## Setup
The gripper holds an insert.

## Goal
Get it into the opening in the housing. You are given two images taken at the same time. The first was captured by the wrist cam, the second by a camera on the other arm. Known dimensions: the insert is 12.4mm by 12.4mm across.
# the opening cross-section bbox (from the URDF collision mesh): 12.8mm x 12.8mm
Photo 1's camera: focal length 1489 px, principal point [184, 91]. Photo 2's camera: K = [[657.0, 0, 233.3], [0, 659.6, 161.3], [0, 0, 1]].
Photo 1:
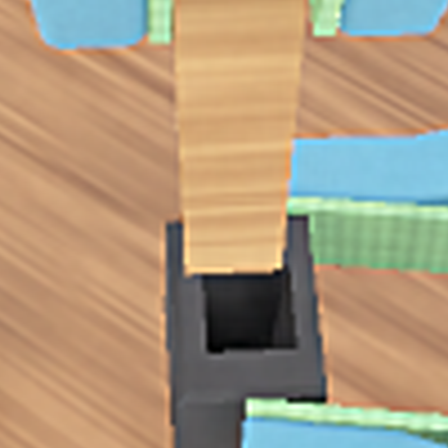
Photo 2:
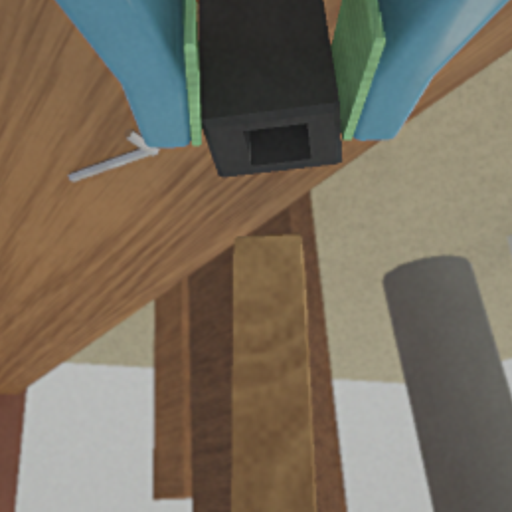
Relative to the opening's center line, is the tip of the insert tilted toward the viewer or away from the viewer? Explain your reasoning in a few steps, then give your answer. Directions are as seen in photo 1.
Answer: If it were straight, the insert would be seen about 23° from end-on
It's seen about 25° from end-on
Its back end leans 25 - 23 = 2° away from the viewer, so its tip points toward the viewer
Answer: toward

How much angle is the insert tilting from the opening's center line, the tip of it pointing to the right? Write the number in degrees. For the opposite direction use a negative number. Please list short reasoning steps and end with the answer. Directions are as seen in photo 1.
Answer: Tip at [230, 230]
50 mm back along its center line: [234, 22]
If it were straight, that would be at [252, 41]
The difference has a component of 21.3 px to the left
At about 9.85 px/mm, that's 21.3 / 9.85 = 2.2 mm
Its back end leans asin(2.2 / 50) = 3° that way, so its tip points to the right
Answer: 3

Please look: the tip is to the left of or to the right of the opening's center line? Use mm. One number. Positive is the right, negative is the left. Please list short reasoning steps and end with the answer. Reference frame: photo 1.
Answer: Tip at [230, 230], opening at [249, 307]
Gap along the axis ≈ 21.0 mm
Pushed straight in, it lands at [223, 286]
Its miss has a component of 28.4 px to the left
Scale that way ≈ 7.01 px/mm
Offset = 28.4 / 7.01 = 4.1 mm
Answer: -4.1

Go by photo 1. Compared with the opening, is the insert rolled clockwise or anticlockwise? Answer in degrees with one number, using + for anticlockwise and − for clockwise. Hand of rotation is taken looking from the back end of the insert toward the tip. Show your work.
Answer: Across its tip, its midline runs from [187, 232] to [272, 228]
Matched to the opening, that would run from [187, 233] to [272, 227]
So it's rolled about 1° clockwise
Answer: -1
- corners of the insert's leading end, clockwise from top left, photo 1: [185, 194], [269, 190], [275, 267], [190, 271]
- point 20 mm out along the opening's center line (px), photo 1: [257, 256]
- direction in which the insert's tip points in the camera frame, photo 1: [0.02, 0.50, 0.86]
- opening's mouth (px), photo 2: [278, 145]
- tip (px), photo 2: [270, 246]
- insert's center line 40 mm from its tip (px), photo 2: [275, 476]
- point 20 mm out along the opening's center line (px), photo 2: [285, 232]
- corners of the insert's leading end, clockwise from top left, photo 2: [237, 236], [297, 233], [300, 256], [245, 259]
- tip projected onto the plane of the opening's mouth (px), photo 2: [263, 156]

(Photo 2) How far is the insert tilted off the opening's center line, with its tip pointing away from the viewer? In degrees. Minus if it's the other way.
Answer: -2
